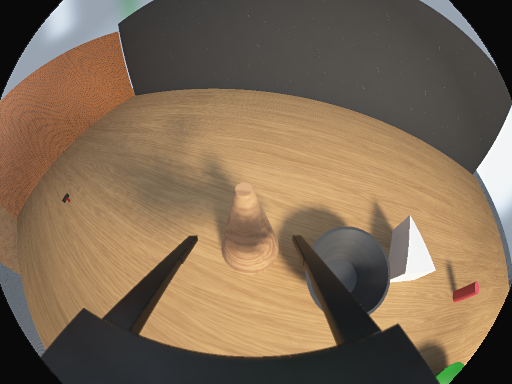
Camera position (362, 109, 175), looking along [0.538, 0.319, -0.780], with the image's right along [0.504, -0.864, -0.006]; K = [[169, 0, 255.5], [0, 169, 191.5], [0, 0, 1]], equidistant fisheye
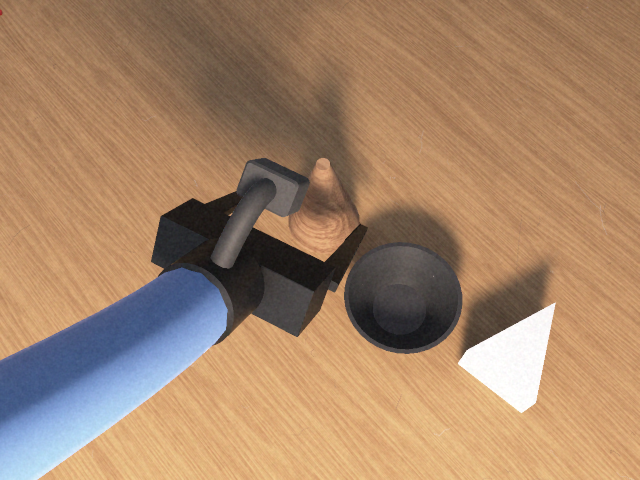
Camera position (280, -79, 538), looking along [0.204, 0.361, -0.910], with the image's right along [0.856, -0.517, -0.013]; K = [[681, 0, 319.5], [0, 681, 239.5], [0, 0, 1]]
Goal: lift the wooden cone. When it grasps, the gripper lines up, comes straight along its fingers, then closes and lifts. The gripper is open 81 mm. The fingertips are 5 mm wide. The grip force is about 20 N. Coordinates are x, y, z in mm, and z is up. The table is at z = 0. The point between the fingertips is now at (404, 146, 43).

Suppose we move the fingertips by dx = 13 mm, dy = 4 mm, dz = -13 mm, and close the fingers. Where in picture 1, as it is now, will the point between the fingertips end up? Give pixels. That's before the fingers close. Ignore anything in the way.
(248, 231)

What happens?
It's held firmly, and lifts cleanly.

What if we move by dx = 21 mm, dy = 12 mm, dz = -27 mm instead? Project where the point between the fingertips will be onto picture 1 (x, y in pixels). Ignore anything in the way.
(247, 227)

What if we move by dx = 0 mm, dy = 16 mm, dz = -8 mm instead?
(229, 233)

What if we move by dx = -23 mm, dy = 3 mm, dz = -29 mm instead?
(231, 267)

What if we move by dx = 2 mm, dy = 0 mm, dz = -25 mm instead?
(247, 246)
